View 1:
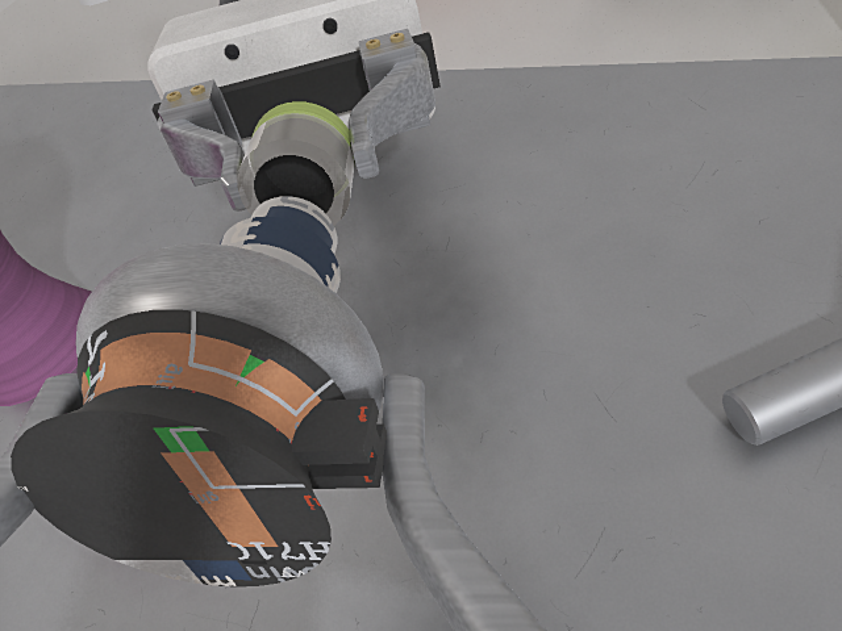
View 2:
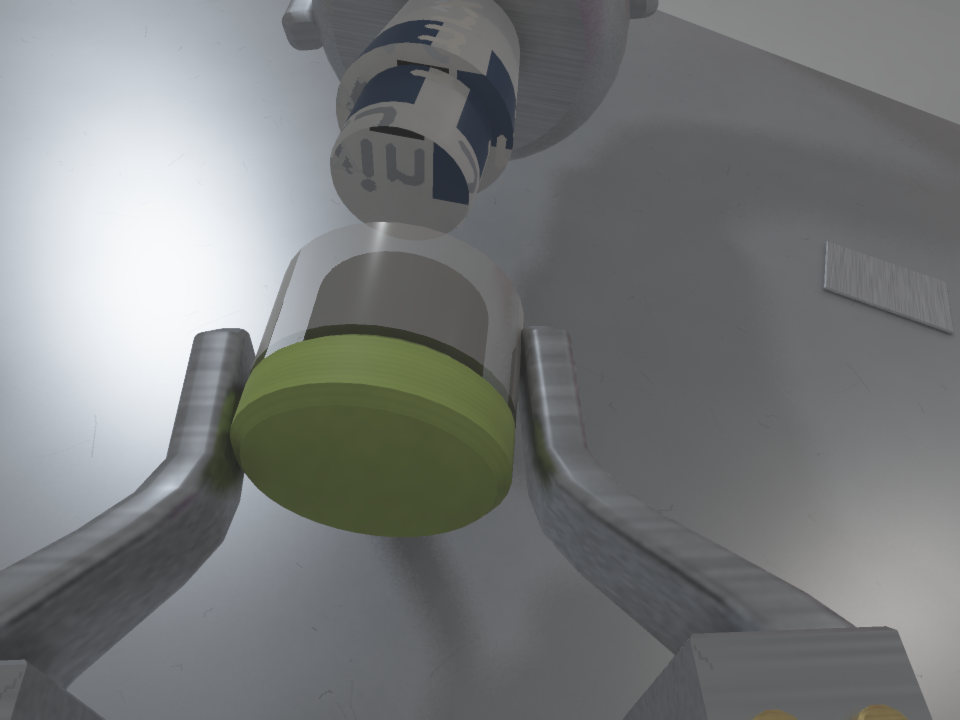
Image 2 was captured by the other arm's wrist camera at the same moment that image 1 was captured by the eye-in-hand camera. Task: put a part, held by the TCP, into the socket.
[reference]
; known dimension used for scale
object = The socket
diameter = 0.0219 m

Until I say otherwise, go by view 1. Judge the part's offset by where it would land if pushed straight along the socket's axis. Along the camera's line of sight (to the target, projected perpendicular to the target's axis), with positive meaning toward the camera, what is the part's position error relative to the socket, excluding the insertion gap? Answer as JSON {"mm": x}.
{"mm": 3.4}

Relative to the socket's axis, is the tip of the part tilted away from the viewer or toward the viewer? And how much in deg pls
2.1 deg toward

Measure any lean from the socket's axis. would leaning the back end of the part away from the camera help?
no

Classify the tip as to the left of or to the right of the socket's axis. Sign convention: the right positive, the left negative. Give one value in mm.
+2.7

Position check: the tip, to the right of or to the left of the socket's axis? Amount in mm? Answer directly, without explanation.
2.7 mm right

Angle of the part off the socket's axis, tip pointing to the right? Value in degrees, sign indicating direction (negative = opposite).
+6.1

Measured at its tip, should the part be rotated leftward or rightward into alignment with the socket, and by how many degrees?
Leftward, 6.1°

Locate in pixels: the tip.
[294, 232]

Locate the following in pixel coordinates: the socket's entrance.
[294, 190]

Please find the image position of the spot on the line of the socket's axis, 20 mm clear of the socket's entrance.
[283, 233]

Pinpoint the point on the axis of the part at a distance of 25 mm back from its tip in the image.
[266, 299]

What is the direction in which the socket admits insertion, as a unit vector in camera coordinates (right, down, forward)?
[0.00, -0.67, 0.74]

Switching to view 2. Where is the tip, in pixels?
[399, 187]

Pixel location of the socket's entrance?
[403, 314]

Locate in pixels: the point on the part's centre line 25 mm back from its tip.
[439, 89]

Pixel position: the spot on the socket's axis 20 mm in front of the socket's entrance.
[424, 211]

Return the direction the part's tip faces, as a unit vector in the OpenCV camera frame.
[-0.20, 0.78, -0.60]

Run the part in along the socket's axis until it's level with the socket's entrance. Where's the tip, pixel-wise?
[371, 302]

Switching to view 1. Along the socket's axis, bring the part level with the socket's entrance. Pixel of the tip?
[306, 183]
